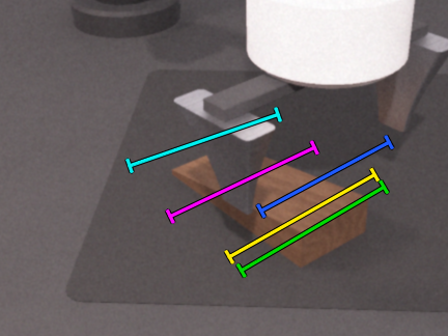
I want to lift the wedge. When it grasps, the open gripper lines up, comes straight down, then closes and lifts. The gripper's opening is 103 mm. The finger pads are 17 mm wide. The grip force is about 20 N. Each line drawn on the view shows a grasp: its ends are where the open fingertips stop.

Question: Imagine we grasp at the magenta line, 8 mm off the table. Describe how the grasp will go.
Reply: It's held firmly, and lifts cleanly.
